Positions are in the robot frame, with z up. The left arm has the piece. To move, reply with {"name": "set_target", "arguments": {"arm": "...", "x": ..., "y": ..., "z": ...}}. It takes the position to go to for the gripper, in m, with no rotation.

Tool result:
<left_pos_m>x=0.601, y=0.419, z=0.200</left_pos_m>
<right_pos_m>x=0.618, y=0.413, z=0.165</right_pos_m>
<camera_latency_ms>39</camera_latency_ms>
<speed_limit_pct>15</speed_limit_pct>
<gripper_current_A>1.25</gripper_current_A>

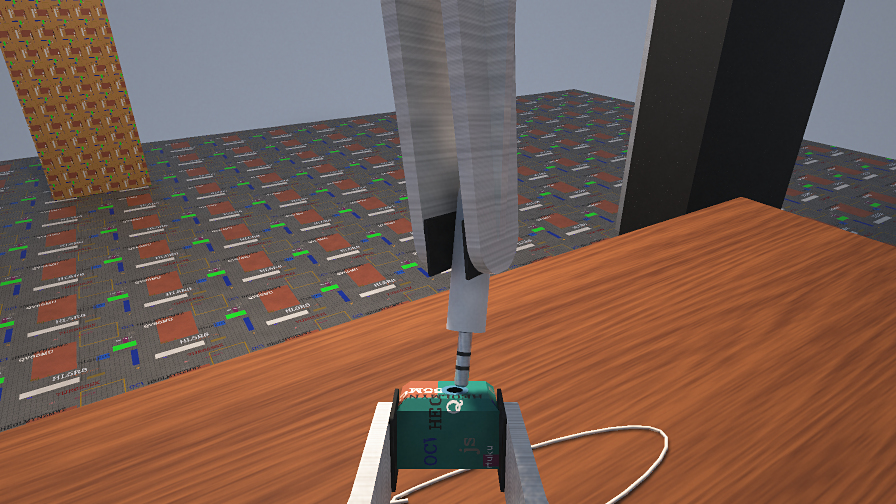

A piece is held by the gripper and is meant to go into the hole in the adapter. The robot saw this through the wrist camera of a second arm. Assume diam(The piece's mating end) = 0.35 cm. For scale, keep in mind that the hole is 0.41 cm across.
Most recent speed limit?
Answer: 15%
